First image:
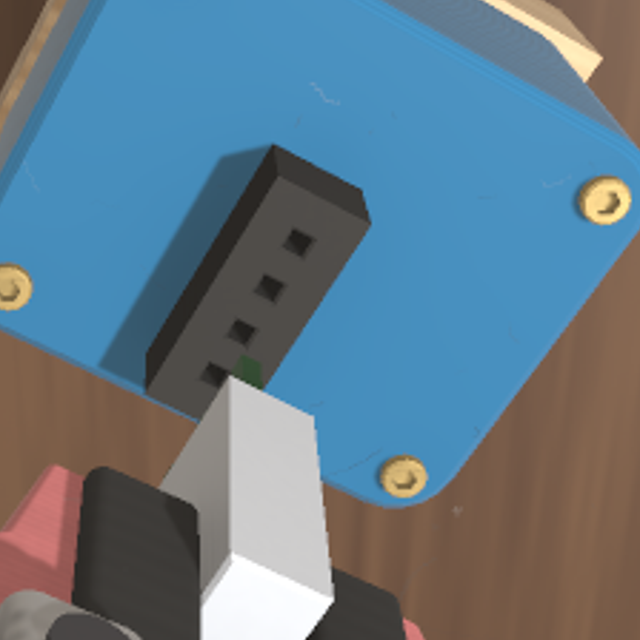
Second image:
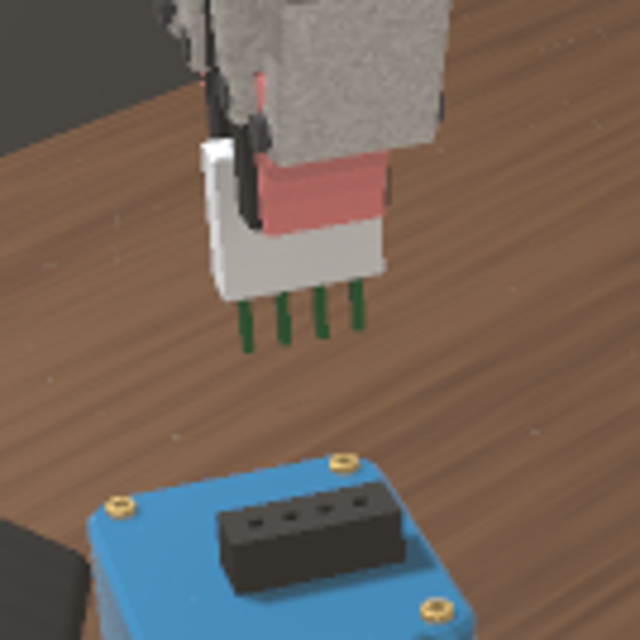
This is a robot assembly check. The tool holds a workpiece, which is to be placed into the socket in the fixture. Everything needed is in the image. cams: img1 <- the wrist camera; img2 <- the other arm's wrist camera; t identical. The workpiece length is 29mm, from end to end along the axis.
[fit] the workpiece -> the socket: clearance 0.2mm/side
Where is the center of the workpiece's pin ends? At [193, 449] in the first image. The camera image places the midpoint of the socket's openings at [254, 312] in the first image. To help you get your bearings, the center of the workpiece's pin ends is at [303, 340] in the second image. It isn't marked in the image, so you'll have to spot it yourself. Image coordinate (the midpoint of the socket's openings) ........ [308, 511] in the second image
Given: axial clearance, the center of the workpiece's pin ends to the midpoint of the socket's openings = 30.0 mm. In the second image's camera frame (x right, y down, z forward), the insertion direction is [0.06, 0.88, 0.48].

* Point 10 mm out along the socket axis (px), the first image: [259, 363]
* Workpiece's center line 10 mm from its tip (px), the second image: [298, 272]
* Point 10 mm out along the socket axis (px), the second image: [303, 449]
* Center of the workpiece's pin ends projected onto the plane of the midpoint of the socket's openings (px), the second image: [318, 535]
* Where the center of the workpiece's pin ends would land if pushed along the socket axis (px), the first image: [191, 275]
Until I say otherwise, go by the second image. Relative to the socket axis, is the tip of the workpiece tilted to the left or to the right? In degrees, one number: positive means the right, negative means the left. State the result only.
0
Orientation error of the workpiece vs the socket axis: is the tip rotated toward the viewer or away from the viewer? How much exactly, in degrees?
Away, 2 degrees
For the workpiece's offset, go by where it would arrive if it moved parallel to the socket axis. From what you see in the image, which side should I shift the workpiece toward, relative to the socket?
The left
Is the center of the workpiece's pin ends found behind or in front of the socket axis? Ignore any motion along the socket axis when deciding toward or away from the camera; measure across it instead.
In front
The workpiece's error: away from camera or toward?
Toward the camera.
